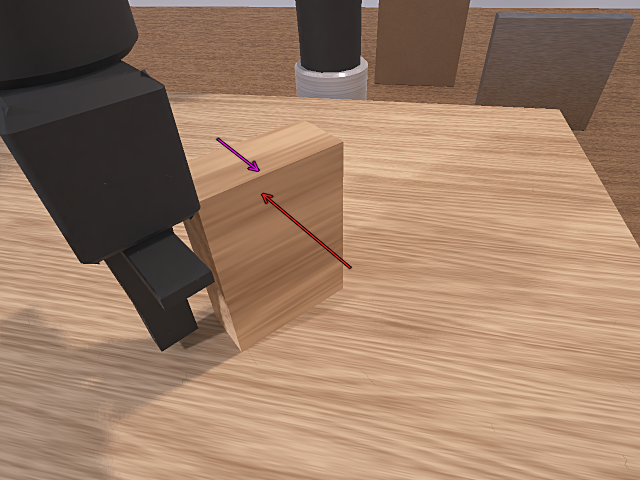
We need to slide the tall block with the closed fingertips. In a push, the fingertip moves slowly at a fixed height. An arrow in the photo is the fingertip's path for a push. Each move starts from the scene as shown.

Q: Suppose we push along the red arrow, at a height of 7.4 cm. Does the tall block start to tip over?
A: Yes.

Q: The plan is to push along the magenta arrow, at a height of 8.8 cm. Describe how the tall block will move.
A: It starts to tip over.
